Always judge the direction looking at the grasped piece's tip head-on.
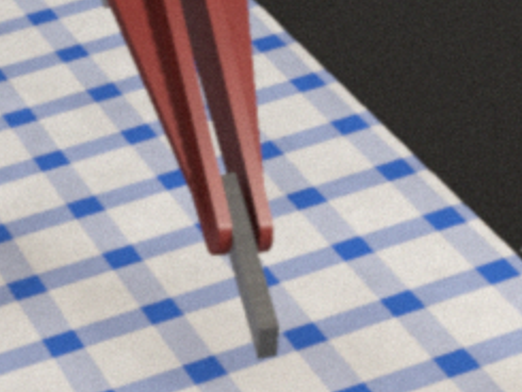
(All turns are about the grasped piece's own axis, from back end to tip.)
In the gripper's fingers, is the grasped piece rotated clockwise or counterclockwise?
counterclockwise
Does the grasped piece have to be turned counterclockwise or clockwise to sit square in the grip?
clockwise
